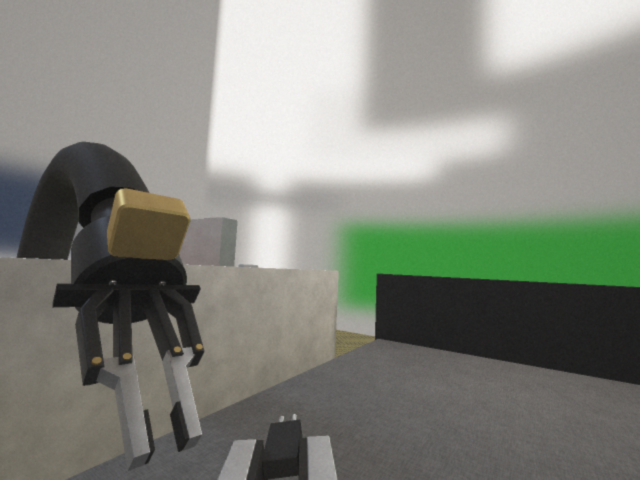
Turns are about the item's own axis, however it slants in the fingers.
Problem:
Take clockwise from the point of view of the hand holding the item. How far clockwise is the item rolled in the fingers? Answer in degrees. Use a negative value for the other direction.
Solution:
-6
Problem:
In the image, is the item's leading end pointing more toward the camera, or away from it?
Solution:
away
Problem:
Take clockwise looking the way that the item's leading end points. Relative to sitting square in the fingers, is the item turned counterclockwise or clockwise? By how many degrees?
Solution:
6 degrees counterclockwise
